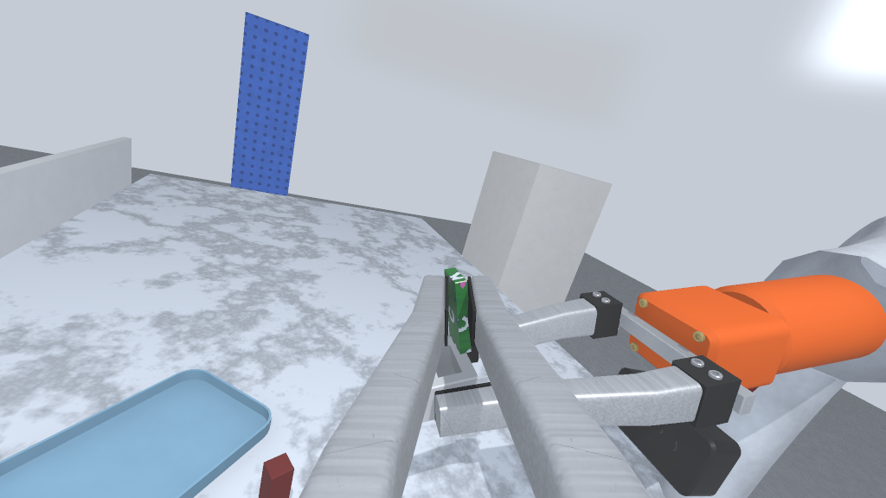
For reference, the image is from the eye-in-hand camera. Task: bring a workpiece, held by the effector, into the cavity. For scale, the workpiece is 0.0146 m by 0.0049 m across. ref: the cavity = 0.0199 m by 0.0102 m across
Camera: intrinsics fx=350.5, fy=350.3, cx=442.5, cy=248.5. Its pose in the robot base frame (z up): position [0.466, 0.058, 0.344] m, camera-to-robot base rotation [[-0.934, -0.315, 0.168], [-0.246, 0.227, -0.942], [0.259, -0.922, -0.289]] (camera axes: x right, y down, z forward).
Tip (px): (460, 343)
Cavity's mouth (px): (444, 360)
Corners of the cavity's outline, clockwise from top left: (428, 349), (450, 345), (462, 372), (438, 377)
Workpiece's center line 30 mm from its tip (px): (455, 280)
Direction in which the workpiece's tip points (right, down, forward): [0.08, 0.94, 0.34]
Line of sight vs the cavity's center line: 53 degrees
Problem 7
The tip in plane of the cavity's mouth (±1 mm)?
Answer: No
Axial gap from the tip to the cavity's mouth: 7.7 mm
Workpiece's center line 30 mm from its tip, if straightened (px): (455, 280)
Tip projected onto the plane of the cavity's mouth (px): (461, 358)
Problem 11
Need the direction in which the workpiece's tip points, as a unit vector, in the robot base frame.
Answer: [-0.31, -0.13, -0.94]
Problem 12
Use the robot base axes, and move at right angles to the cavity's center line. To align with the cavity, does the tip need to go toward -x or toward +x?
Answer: +x
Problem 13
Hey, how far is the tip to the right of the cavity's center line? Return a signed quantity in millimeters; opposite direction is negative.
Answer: 7.4
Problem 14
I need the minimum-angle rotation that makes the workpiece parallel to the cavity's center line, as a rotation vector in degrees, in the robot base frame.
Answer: [0, 0, 0]
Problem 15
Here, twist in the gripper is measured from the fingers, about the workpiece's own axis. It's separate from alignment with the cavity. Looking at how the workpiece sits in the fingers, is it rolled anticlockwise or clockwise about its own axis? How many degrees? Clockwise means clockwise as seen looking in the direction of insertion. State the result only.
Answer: Anticlockwise, 17 degrees
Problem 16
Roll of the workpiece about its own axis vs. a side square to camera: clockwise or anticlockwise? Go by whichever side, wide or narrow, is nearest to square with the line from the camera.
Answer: Anticlockwise
